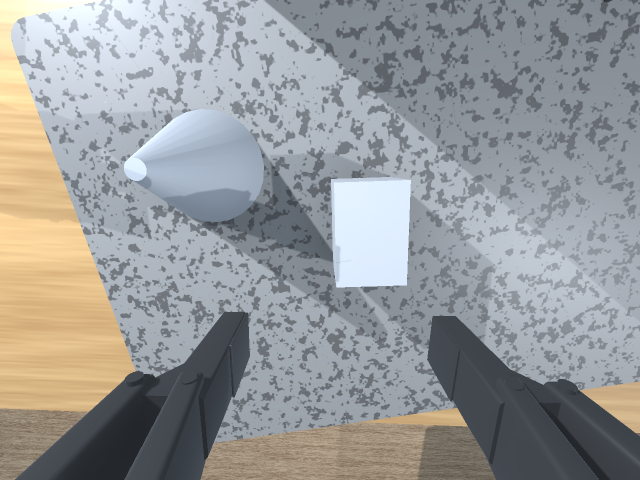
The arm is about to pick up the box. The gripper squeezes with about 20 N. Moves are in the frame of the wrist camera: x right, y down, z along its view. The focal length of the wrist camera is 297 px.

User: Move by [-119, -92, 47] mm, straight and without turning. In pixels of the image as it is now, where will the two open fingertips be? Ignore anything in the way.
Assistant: [67, 155] and [200, 158]

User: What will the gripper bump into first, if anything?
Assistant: The solid steel cone

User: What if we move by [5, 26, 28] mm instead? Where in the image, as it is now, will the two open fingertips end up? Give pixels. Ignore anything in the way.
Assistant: [270, 367] and [418, 370]

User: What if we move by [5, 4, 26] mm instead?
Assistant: [270, 327] and [421, 330]

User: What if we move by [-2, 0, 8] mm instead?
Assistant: [249, 329] and [420, 332]

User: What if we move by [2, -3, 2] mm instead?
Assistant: [255, 325] and [433, 329]

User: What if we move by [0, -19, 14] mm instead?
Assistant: [256, 286] and [419, 289]

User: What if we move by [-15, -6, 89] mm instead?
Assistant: [257, 288] and [364, 290]

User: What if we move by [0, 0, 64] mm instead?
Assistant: [272, 303] and [393, 305]

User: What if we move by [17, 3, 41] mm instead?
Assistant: [296, 317] and [433, 319]
